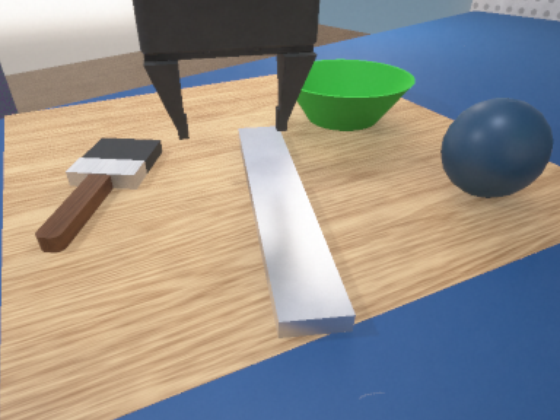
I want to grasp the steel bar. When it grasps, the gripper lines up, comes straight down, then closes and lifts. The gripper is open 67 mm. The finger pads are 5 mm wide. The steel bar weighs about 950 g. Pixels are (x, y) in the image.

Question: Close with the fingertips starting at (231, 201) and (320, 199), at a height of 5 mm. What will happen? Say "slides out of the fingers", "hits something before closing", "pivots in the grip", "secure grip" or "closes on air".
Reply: secure grip
